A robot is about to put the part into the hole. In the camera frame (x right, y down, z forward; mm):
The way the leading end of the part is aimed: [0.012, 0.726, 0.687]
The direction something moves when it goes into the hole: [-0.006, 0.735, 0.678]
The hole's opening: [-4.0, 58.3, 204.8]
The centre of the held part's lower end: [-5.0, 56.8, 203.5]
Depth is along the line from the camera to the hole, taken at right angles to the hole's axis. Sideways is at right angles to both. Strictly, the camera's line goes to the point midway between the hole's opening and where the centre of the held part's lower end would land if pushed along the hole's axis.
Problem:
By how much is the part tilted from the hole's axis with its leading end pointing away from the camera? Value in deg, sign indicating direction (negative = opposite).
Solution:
1
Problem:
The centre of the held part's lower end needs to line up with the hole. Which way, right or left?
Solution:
right
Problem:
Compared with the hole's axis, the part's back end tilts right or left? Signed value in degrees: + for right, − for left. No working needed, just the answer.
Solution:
-1
